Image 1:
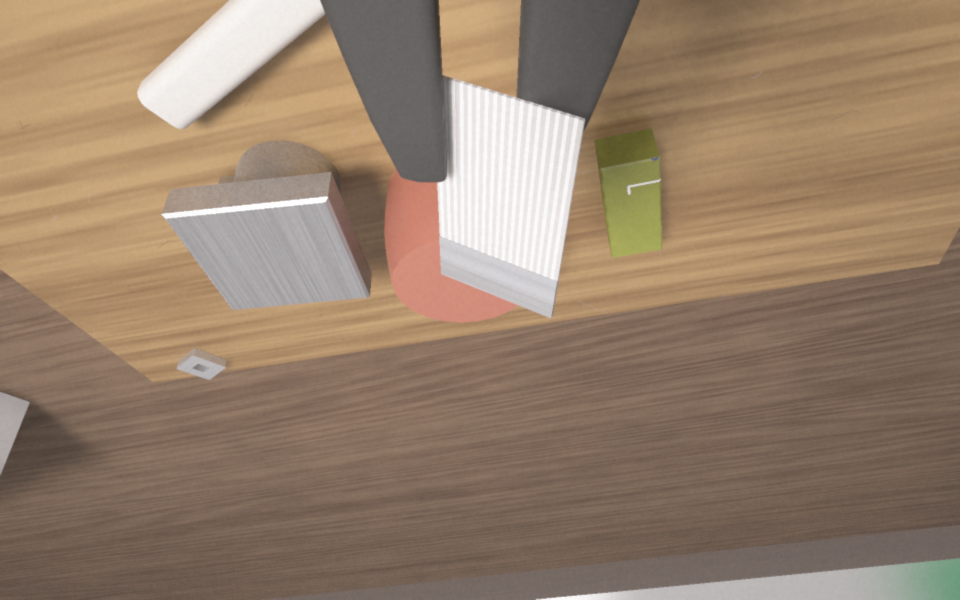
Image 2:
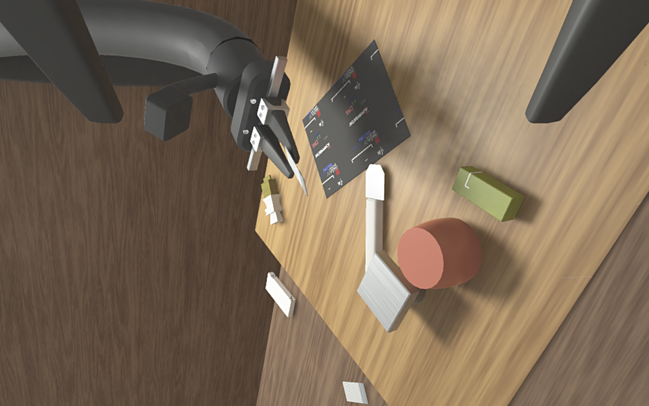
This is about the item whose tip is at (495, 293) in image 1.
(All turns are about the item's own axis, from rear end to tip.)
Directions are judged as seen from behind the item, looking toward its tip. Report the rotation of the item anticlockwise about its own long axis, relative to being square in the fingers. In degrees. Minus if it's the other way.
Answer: -27

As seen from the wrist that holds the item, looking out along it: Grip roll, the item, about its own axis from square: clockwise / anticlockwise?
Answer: Clockwise
